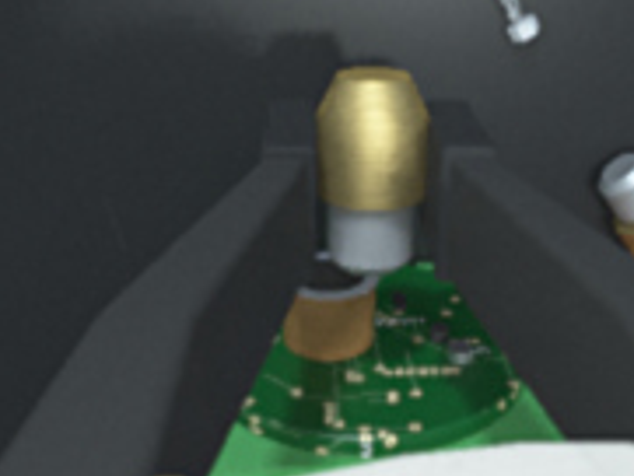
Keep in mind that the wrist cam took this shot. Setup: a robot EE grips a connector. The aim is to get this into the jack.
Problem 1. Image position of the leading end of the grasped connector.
[369, 263]
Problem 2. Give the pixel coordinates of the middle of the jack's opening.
[328, 274]
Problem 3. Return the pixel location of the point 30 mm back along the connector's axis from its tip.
[373, 103]
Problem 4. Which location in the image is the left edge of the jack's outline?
[291, 274]
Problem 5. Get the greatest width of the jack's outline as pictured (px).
74 px
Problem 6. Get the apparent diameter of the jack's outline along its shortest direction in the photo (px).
34 px
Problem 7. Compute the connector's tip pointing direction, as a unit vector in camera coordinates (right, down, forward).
[0.00, 0.97, 0.26]
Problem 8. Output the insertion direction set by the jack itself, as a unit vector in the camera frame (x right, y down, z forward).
[0.00, 0.95, 0.30]
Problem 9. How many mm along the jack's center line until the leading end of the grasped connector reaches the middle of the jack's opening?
12 mm
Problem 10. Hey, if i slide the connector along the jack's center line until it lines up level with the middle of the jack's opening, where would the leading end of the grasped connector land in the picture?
[368, 320]
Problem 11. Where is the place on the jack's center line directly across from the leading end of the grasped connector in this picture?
[328, 221]
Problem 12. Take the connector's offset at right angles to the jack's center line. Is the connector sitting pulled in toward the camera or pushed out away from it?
Pulled in toward the camera, 19 mm.
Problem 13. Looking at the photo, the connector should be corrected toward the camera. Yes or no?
No
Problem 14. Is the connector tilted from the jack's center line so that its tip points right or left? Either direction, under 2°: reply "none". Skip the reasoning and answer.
none
